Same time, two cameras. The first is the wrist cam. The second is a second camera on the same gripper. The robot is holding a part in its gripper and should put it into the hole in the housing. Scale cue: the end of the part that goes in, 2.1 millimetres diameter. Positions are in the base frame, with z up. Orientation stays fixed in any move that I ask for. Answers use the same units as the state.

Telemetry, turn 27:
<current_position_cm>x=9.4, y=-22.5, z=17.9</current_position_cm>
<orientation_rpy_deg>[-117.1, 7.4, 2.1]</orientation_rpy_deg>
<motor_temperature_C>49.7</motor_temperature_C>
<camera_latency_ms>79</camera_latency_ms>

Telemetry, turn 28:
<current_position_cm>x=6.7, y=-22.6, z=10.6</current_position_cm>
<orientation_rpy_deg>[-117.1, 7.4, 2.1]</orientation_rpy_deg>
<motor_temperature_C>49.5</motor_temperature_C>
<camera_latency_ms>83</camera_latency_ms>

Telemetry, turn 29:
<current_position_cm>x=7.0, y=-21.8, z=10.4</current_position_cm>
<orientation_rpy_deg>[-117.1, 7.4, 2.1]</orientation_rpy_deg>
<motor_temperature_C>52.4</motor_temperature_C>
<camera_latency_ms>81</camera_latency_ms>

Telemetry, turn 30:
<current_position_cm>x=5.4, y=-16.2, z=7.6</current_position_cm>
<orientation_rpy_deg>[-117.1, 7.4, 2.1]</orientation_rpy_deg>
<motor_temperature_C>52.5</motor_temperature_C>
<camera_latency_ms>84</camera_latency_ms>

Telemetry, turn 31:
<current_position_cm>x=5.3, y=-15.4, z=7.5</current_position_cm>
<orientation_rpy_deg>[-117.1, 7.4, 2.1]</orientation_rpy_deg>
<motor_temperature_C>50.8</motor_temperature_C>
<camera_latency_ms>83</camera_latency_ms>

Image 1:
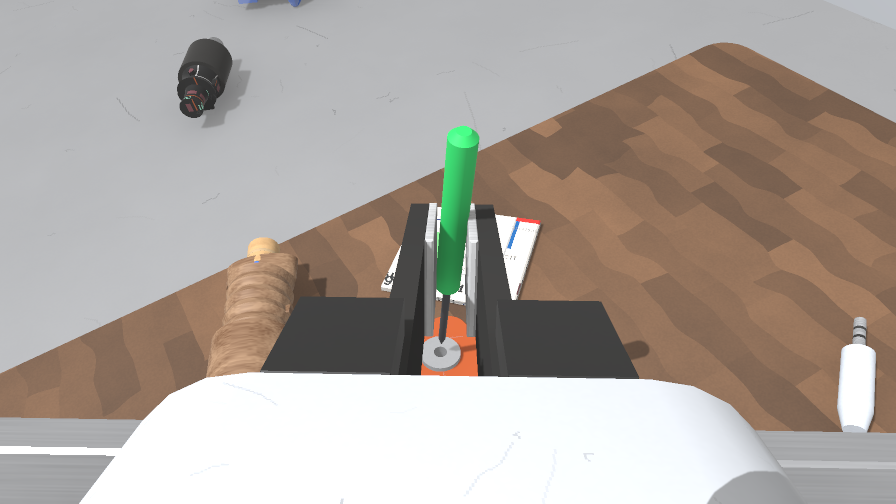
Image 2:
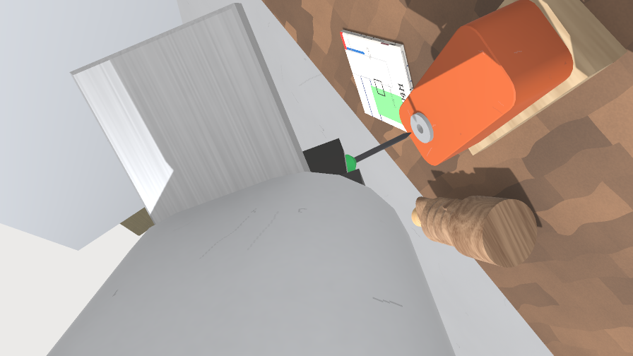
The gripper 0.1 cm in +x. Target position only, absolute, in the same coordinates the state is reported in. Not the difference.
x=5.4, y=-15.4, z=7.5
